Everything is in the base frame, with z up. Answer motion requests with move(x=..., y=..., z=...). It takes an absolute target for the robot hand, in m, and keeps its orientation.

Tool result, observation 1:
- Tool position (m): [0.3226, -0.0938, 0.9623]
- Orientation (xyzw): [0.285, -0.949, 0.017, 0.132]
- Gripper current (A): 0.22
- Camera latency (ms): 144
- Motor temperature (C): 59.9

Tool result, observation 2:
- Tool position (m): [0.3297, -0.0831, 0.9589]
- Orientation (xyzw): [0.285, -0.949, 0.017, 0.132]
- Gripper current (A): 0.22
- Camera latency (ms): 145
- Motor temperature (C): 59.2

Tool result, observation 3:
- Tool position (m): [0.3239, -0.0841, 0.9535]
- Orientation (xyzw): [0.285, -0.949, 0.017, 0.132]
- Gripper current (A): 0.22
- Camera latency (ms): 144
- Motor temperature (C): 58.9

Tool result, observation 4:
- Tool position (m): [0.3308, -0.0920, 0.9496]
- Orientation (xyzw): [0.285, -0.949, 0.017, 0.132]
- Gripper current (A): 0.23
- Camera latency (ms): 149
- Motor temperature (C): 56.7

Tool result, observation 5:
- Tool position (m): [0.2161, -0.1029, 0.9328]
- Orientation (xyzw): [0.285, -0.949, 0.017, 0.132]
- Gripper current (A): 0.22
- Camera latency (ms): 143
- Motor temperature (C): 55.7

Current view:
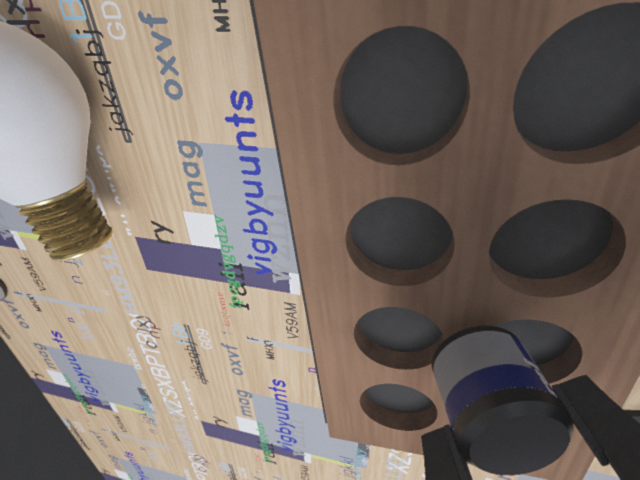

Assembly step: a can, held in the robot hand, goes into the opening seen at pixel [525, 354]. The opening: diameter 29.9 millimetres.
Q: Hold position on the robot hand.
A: move(x=0.2161, y=-0.1029, z=0.9328)

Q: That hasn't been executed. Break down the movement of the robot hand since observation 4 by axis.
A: [-0.1147, -0.0109, -0.0168]

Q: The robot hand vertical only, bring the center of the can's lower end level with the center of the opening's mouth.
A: move(x=0.2161, y=-0.1029, z=0.9269)
